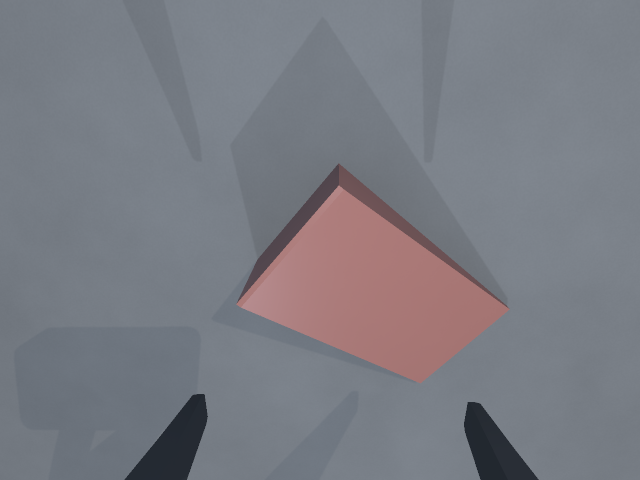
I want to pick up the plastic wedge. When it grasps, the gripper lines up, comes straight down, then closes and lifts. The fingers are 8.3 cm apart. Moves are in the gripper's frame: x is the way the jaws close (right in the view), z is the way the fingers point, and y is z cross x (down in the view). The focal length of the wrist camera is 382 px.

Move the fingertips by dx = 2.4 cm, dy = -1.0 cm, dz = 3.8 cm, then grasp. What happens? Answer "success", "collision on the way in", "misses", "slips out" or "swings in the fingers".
collision on the way in

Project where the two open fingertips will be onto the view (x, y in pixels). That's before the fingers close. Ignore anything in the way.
(292, 315) and (500, 320)

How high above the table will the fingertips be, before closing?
1.9 cm
